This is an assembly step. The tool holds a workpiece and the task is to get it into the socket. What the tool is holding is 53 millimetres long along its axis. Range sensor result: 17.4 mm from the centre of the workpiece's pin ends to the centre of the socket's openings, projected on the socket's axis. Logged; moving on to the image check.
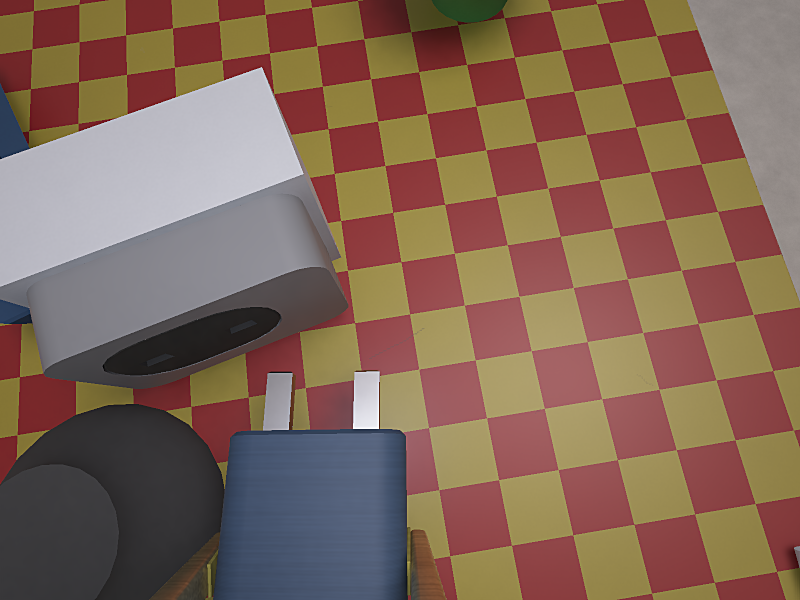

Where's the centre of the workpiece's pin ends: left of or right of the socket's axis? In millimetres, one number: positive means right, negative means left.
26.6

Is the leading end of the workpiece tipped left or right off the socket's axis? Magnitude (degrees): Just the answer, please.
22° right

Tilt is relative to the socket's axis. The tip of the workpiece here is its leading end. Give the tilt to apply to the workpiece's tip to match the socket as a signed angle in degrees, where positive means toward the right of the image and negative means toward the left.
-22°

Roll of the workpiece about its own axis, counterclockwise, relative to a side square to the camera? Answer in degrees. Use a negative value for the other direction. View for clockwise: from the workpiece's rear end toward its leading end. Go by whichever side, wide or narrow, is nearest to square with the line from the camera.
10
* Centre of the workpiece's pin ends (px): [324, 372]
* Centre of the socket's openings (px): [199, 343]
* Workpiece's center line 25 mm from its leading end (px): [320, 475]
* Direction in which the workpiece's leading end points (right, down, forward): [-0.01, -0.94, 0.35]
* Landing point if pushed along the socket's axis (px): [302, 311]
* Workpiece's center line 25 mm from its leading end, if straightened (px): [359, 466]
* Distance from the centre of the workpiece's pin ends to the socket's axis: 26.6 mm
